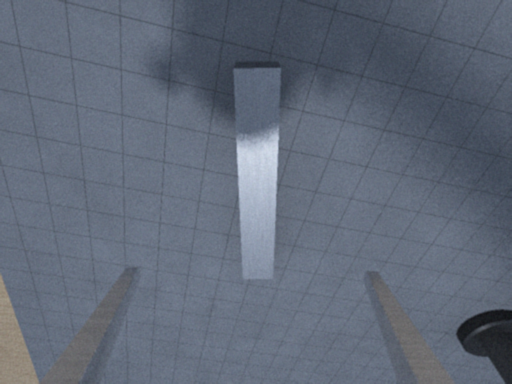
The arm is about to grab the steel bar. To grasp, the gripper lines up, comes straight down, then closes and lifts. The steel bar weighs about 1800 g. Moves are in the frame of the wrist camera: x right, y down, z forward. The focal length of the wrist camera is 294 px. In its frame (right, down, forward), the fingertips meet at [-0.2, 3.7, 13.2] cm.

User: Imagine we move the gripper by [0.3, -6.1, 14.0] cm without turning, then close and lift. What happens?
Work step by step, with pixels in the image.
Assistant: Open fingertips: [203, 164] and [312, 166]
Their height above the table: 1.7 cm
Way in: clear.
The fingers overlap it by 1.2 cm from their tips.
Width at the pads: 3.4 cm
Once gripped, the pads press on it head-on.
Weight: about 1800 g
Center of mass: [257, 188], 2.7 cm horizontally from the middle of where it's gripped
That's more twist than the pads can resist.
Answer: It swings in the fingers, since they grip too far from its center of mass.
